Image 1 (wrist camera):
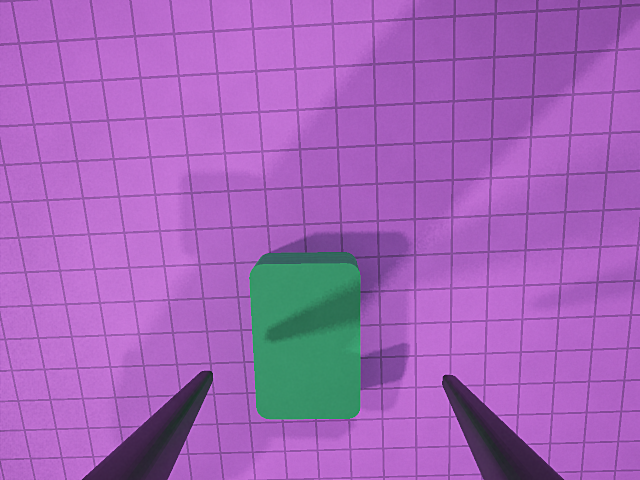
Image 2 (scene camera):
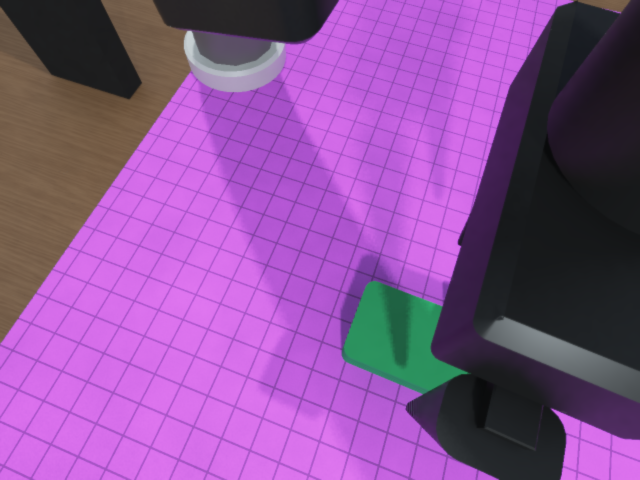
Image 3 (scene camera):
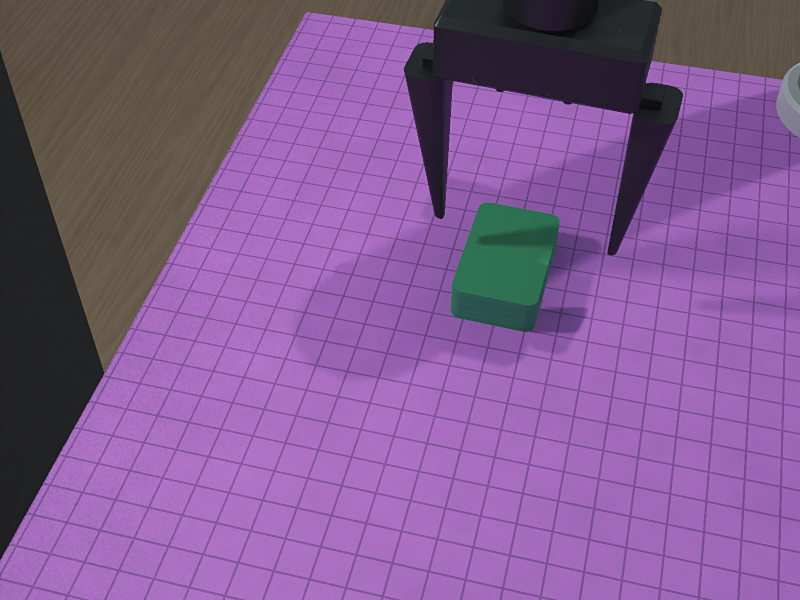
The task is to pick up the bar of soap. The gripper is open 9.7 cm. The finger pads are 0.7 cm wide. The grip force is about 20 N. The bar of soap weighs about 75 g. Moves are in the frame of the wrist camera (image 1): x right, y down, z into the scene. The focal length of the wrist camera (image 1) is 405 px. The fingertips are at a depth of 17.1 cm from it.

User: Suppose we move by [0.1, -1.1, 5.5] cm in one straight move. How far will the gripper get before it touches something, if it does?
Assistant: About 4.7 cm

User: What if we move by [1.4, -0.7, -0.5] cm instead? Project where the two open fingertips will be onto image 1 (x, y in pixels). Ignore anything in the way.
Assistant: [243, 363] and [480, 367]

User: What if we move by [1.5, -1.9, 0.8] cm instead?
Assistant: [252, 327] and [471, 330]

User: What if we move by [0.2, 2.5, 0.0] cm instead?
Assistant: [216, 435] and [445, 440]

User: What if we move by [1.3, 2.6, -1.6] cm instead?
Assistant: [234, 456] and [488, 462]

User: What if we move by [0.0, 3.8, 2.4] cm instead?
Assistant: [225, 438] and [427, 442]

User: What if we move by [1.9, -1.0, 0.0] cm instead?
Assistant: [256, 354] and [486, 358]
